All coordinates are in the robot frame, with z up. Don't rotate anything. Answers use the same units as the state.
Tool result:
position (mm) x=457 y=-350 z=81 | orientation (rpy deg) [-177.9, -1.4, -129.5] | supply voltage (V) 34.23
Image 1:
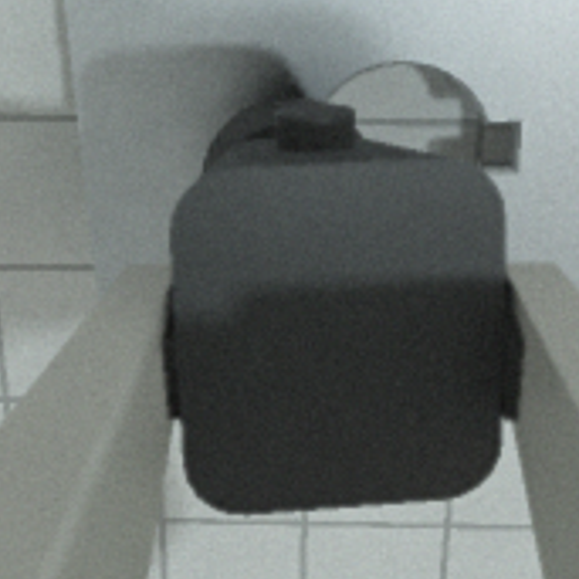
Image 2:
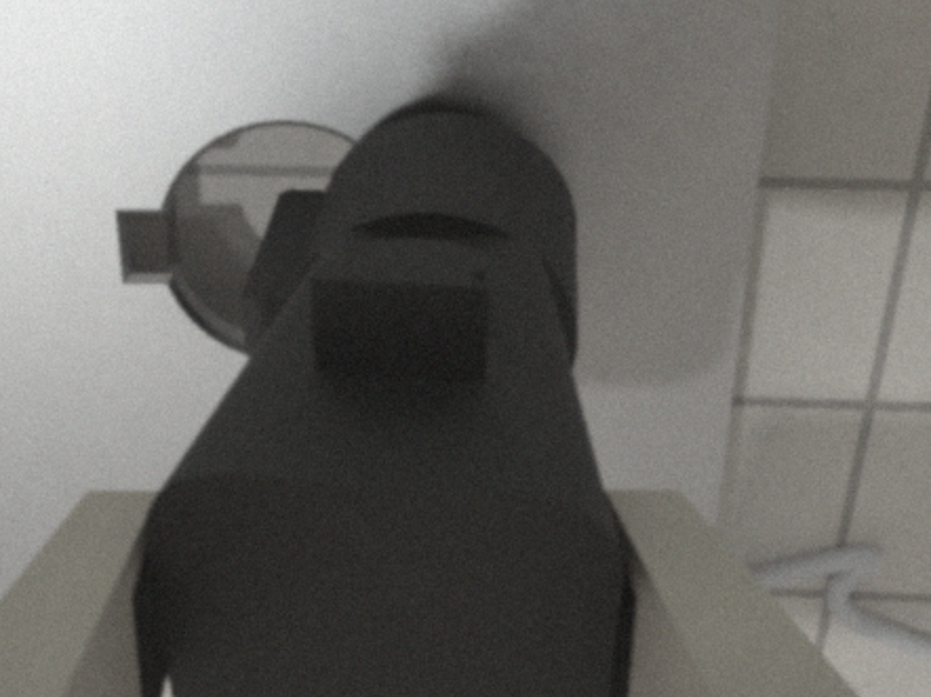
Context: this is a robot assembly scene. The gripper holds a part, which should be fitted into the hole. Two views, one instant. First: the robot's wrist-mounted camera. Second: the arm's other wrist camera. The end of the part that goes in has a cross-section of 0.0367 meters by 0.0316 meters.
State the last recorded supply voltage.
34.23 V
